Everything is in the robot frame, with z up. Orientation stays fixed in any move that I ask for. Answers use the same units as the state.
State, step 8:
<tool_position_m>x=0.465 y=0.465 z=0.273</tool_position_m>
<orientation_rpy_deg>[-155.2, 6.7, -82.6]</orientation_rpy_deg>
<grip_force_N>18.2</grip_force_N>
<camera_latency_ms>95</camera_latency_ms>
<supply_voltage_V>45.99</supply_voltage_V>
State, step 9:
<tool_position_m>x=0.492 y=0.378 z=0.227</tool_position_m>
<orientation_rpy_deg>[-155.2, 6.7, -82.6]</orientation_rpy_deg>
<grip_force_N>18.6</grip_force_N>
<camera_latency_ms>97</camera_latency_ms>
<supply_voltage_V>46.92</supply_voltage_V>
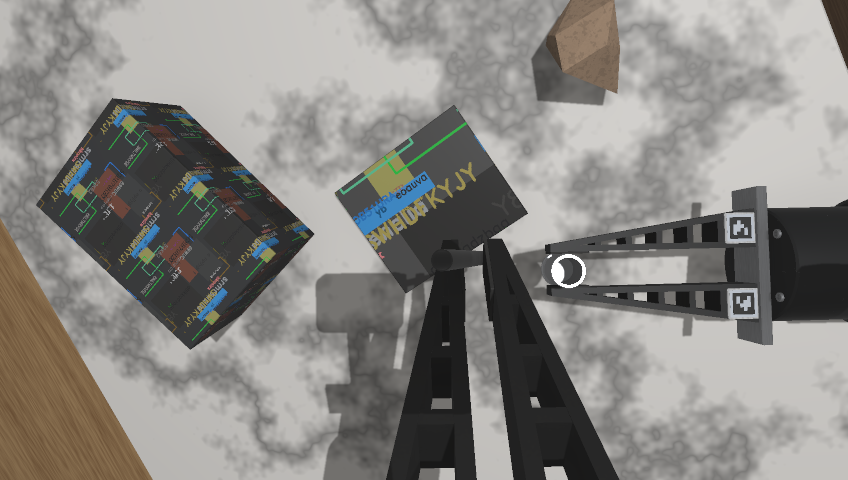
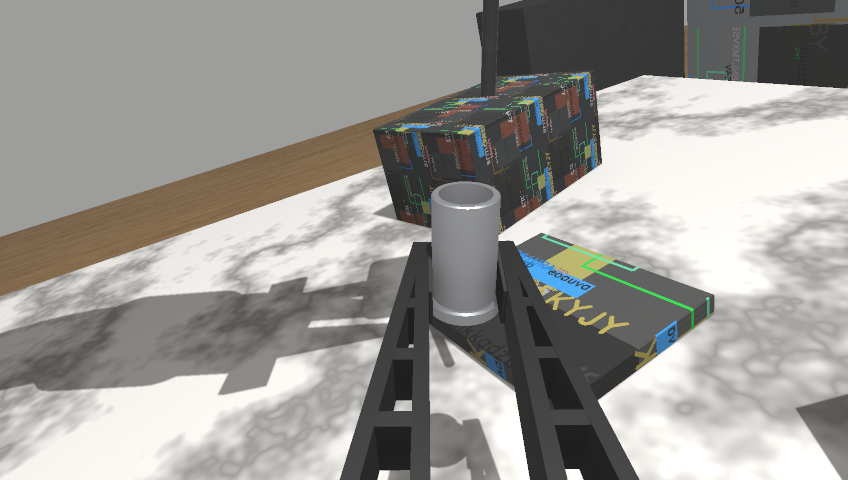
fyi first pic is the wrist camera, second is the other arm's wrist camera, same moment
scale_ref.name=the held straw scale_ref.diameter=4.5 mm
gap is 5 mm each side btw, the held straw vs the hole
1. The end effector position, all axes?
x=0.492 y=0.378 z=0.227
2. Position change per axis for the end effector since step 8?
x=0.027 y=-0.087 z=-0.046
